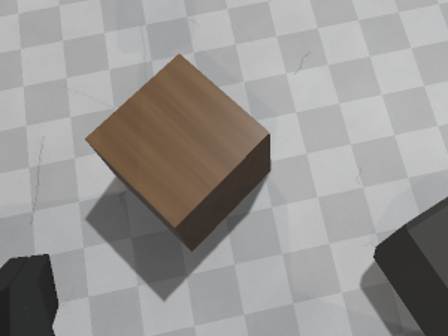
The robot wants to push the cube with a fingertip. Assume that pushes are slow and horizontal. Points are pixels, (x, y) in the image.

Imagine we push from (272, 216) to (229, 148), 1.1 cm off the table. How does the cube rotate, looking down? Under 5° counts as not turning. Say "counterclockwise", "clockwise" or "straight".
counterclockwise

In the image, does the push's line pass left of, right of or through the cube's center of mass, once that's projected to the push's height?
Right of it

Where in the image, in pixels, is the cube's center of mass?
(185, 156)

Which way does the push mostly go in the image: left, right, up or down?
up
